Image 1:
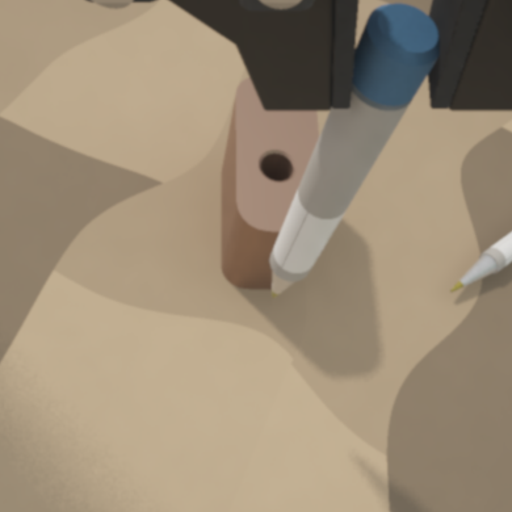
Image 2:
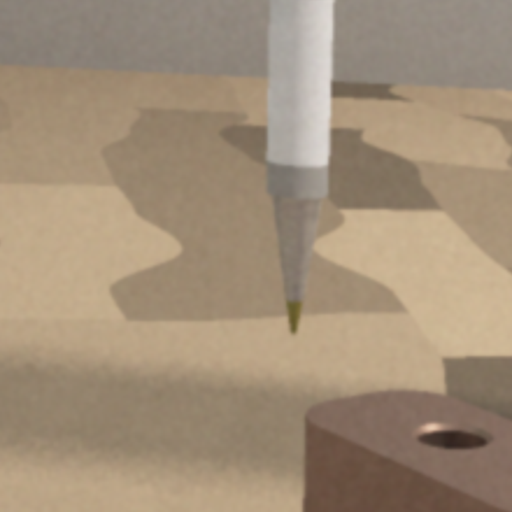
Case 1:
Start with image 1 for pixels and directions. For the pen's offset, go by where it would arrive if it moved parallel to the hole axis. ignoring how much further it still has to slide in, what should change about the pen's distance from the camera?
make it farther
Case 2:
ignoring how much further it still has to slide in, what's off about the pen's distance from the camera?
it's too close
